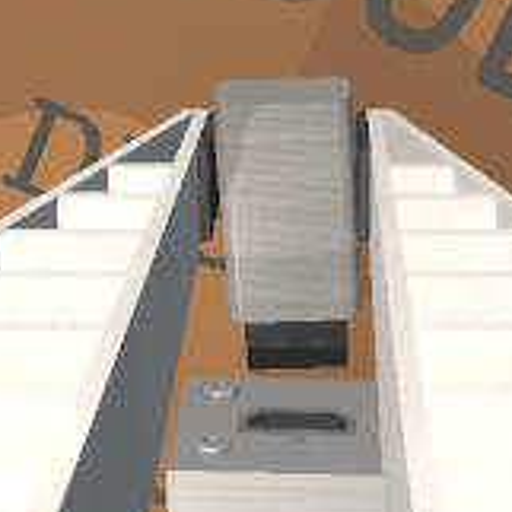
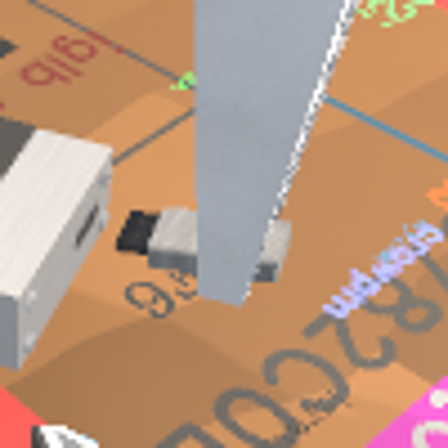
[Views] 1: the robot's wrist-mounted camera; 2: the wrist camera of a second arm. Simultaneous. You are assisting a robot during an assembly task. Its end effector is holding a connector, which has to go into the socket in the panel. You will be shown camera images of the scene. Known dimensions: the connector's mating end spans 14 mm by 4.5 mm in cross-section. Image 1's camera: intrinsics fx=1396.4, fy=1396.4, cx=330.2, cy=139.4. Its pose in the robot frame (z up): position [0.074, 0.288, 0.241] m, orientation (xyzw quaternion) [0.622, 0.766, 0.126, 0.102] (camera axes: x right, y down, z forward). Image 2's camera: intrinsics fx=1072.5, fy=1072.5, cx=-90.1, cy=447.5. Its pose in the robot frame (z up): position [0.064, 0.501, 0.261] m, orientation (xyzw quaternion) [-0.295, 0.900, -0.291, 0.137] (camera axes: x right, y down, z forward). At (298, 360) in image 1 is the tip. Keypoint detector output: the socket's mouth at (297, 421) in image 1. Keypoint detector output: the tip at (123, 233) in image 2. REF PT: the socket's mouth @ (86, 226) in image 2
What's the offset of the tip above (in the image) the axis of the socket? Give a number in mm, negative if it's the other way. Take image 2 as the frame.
1
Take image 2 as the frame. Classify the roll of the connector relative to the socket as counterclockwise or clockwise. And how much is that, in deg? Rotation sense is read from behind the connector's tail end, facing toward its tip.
0 deg
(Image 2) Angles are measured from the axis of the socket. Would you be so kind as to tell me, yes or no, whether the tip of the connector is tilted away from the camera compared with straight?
Yes
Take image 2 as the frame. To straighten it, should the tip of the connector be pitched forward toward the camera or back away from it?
The tip should be pitched forward toward the camera.
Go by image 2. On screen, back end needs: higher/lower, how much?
Lower, 8°
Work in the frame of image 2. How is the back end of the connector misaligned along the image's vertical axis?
Tilted up
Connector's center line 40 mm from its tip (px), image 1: (282, 100)
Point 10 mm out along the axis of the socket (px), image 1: (298, 358)
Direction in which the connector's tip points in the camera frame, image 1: [0.04, 0.90, 0.44]
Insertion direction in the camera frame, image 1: [-0.03, 0.95, 0.32]
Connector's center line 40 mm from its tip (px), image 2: (277, 251)
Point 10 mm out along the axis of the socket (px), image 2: (121, 235)
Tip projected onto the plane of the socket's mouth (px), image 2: (87, 223)
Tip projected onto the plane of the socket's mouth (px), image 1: (297, 424)
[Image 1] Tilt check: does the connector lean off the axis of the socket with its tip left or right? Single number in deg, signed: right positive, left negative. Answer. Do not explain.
4
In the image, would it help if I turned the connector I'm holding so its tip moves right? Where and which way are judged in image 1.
No
